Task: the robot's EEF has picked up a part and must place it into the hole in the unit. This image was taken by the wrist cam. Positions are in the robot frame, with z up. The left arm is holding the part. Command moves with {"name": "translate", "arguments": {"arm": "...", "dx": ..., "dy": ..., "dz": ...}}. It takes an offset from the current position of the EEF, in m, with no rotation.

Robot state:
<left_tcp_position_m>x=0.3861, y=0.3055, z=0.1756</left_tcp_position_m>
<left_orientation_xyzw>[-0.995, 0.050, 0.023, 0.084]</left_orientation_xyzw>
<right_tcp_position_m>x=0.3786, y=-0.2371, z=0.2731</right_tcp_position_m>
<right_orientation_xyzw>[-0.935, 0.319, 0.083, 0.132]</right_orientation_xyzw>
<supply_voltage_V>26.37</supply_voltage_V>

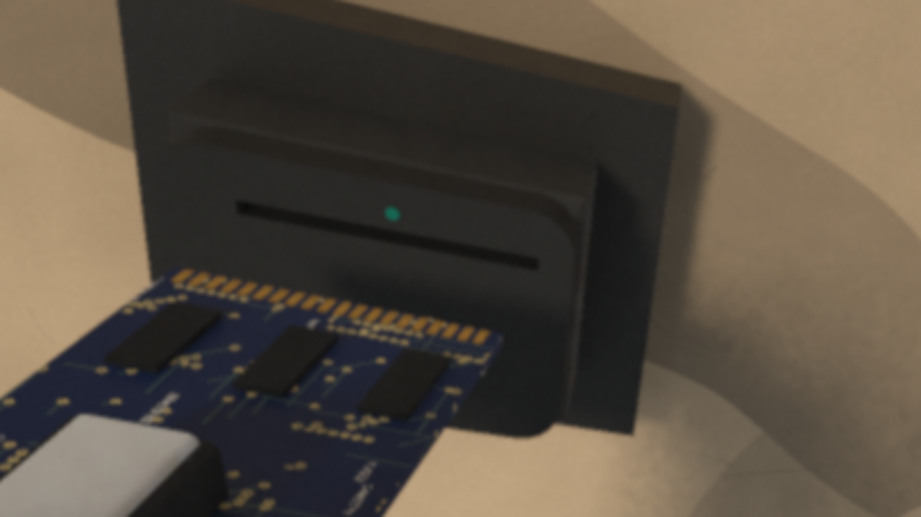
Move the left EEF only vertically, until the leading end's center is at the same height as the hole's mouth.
{"name": "translate", "arguments": {"arm": "left", "dx": 0.0000, "dy": 0.0000, "dz": -0.0288}}
